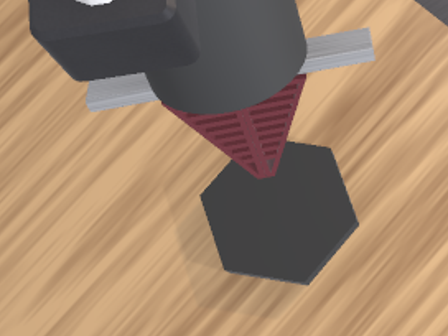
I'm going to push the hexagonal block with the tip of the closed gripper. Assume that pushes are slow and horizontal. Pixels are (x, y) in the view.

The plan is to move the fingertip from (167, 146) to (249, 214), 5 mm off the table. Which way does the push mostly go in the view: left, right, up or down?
right

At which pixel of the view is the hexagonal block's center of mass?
(280, 210)

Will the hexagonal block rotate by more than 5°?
Yes
